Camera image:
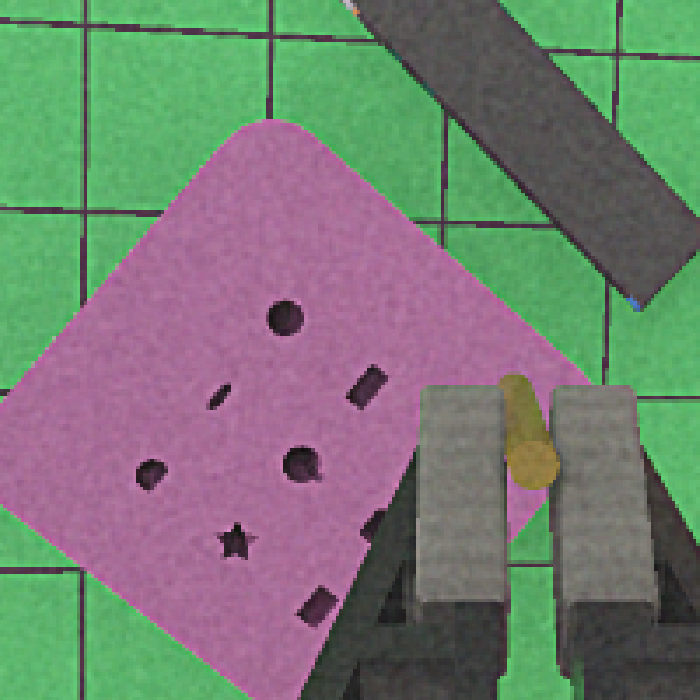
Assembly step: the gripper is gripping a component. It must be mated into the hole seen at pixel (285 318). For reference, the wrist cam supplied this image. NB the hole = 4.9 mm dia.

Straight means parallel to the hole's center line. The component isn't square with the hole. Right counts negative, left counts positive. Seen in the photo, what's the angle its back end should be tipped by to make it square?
-11°
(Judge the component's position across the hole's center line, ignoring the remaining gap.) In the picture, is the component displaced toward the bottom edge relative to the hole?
Yes
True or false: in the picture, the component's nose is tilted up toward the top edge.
True
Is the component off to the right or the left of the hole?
It's off to the right.
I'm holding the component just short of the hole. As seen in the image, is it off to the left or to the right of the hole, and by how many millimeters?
To the right, 21.9 mm
